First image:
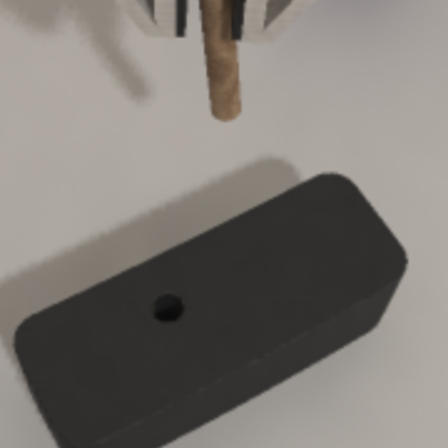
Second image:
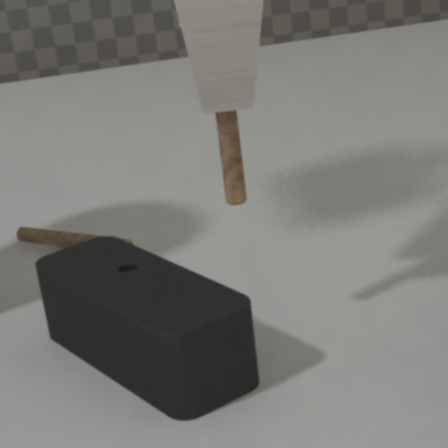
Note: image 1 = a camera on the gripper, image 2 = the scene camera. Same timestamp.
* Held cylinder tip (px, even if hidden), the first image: (226, 111)
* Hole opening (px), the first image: (167, 307)
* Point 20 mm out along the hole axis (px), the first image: (168, 259)
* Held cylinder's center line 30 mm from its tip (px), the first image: (216, 3)
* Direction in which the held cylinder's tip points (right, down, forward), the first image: [0.13, 0.61, 0.78]
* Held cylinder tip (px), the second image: (236, 203)
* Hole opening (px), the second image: (127, 267)
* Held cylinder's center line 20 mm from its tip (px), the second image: (228, 131)
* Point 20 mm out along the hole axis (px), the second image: (117, 202)
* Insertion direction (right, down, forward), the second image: [0.10, 0.91, 0.39]
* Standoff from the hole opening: 18 mm
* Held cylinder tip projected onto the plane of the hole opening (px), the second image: (243, 264)
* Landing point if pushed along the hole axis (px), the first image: (221, 164)
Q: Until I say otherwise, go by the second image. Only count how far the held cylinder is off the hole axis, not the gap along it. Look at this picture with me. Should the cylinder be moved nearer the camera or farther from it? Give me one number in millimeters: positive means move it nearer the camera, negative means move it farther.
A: -9 mm
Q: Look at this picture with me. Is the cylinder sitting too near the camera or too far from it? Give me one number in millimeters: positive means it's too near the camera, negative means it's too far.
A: +9 mm
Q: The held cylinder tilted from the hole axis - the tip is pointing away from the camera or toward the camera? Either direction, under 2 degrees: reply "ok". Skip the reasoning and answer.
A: Toward
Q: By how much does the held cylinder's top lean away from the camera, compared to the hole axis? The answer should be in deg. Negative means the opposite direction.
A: 6
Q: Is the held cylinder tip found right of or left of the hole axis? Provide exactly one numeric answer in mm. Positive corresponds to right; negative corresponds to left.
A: 33
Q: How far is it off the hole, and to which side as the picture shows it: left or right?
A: 33 mm to the right
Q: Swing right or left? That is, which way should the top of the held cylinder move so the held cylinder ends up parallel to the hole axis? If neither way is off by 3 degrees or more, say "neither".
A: neither
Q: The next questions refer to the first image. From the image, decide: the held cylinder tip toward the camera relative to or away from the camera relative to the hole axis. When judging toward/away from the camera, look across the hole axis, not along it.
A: Away
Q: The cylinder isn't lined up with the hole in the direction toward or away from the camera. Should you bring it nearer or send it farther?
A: Nearer
